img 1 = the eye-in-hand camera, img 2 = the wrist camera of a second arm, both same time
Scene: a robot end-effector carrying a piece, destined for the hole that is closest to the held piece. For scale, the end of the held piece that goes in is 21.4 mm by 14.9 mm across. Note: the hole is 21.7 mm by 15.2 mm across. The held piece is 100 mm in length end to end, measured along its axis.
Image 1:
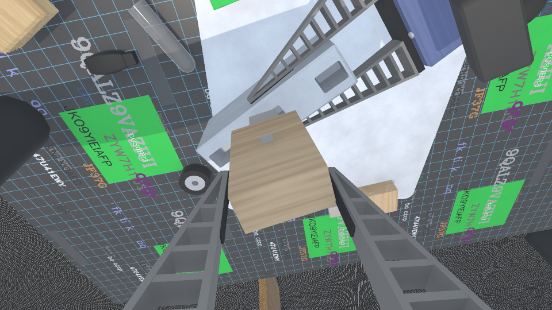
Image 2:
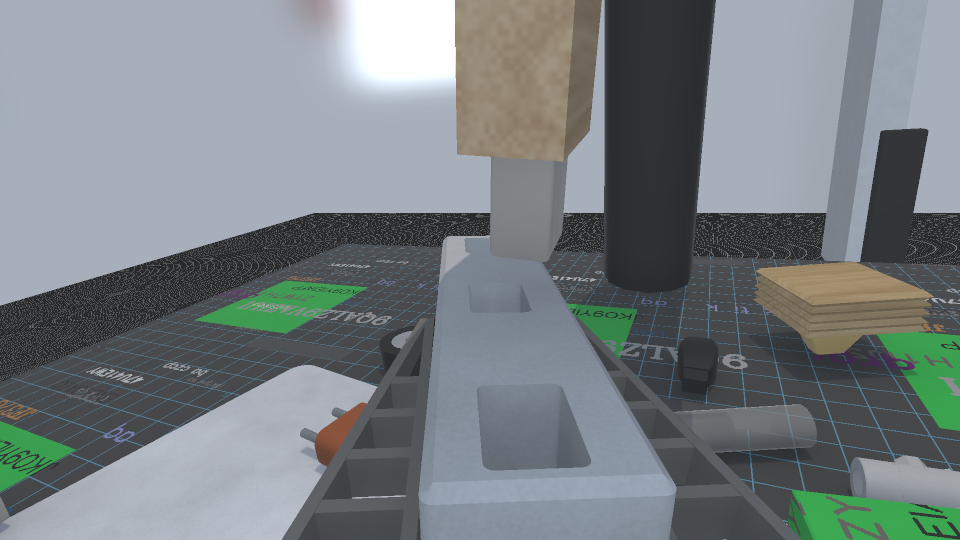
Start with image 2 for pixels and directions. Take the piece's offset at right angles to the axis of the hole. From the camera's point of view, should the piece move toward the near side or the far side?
Toward the near side.
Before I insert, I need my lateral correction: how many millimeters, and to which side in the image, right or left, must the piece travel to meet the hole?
7.6 mm, left
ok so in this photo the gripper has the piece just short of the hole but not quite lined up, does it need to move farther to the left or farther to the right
farther to the left
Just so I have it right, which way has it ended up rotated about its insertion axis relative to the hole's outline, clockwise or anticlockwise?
Clockwise
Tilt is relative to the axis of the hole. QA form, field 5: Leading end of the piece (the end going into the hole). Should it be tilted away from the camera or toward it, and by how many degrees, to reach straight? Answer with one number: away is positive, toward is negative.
-6.4°
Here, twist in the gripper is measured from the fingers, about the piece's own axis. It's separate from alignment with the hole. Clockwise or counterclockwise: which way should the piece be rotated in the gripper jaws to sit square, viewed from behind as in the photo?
Clockwise
